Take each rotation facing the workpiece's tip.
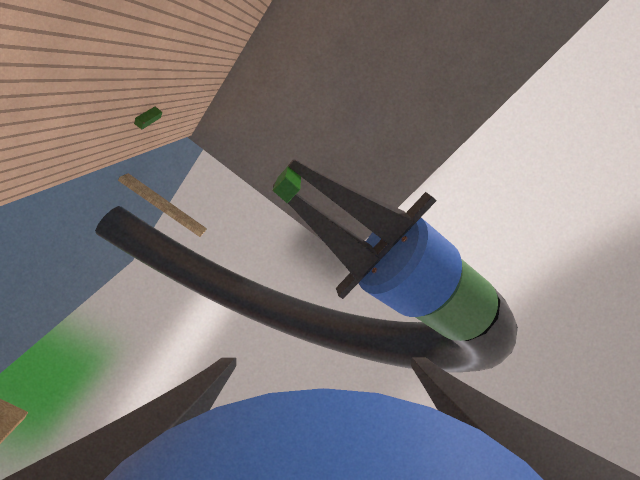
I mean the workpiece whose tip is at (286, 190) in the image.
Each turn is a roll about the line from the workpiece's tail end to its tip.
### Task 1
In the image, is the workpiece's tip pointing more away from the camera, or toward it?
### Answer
toward
